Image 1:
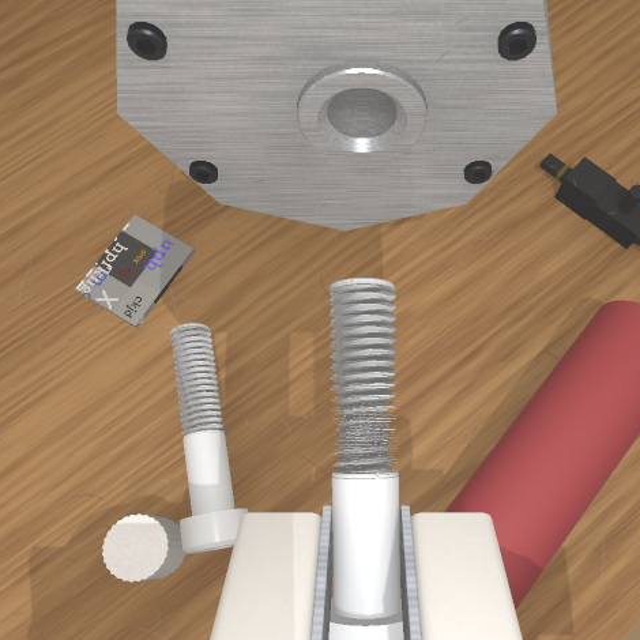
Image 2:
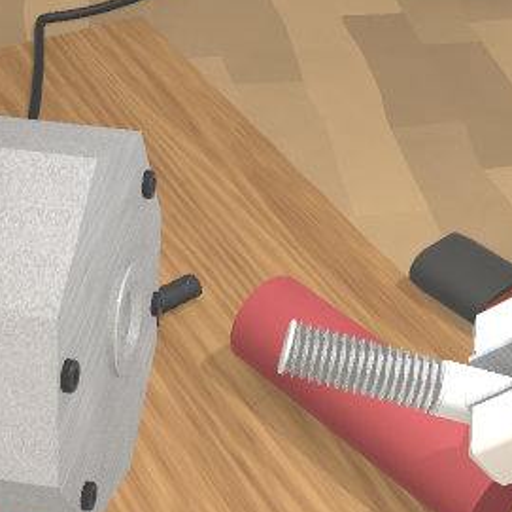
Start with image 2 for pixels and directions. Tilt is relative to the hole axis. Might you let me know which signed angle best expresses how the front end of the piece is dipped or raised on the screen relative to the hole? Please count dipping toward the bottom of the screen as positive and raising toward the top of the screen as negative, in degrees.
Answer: -8°
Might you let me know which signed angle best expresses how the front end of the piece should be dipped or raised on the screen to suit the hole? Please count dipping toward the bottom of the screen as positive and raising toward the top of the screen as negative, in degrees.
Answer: +8°
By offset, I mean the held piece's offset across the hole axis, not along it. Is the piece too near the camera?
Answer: No
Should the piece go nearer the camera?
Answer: Yes
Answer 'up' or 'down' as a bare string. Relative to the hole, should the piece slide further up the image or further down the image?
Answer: up
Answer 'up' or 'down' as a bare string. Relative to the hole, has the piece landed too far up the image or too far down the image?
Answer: down
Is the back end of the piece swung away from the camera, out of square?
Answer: Yes
